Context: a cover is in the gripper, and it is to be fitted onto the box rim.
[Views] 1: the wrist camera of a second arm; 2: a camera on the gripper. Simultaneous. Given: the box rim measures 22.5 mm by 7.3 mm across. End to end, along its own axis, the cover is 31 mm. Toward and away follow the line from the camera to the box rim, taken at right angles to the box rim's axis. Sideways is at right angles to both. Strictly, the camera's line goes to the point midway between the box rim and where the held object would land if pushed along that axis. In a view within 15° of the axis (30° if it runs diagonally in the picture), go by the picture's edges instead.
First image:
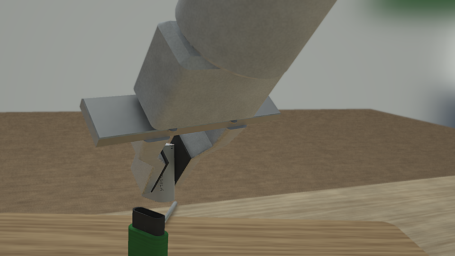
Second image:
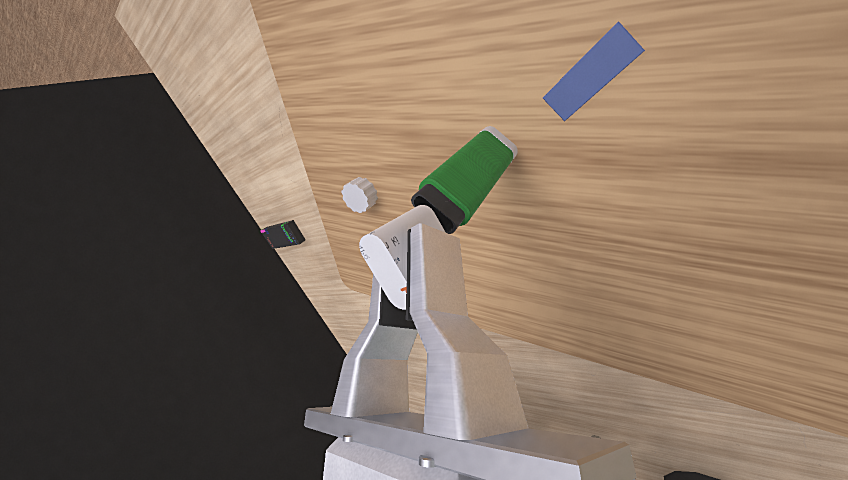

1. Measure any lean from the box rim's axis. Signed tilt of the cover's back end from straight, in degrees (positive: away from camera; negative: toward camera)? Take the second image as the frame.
-5°

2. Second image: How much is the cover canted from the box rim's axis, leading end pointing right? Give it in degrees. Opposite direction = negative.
+8

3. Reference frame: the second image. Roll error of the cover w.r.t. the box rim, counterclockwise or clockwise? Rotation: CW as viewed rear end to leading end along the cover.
clockwise

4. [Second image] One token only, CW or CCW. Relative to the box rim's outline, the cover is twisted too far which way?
CW

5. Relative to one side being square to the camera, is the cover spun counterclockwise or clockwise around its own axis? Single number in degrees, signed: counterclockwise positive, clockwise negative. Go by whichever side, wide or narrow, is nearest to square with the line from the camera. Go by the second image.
-10
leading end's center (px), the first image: x=157, y=197
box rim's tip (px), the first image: x=148, y=212
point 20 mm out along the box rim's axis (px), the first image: x=149, y=179
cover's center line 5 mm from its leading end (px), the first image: x=157, y=189
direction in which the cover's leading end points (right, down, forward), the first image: [0.00, 1.00, 0.05]
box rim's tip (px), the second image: x=433, y=214
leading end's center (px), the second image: x=434, y=236
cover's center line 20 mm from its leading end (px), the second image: x=405, y=258
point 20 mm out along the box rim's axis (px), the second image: x=409, y=239
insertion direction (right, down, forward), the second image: [0.45, -0.52, 0.73]
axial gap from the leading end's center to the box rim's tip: 10 mm
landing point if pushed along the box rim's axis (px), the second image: x=445, y=223
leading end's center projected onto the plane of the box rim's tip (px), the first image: x=157, y=215

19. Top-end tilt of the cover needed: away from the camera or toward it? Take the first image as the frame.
The top end needs tilting 9° toward the camera.
